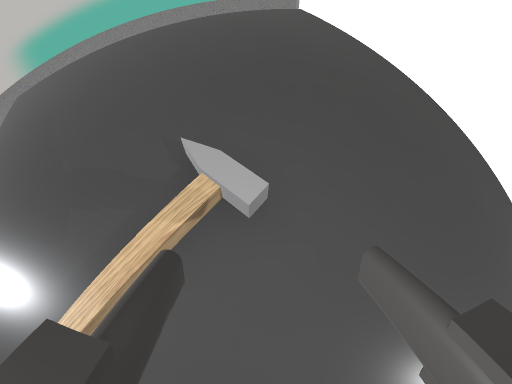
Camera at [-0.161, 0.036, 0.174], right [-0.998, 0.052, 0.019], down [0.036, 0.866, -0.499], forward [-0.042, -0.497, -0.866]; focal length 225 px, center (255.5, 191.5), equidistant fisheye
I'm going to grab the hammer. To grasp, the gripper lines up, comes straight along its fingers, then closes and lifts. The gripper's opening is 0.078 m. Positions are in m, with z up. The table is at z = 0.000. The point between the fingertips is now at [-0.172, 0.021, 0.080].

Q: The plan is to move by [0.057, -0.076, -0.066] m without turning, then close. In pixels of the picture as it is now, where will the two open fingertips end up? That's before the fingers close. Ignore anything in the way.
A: [149, 196] and [237, 196]

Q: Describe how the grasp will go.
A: A finger hits the hammer on the way in.
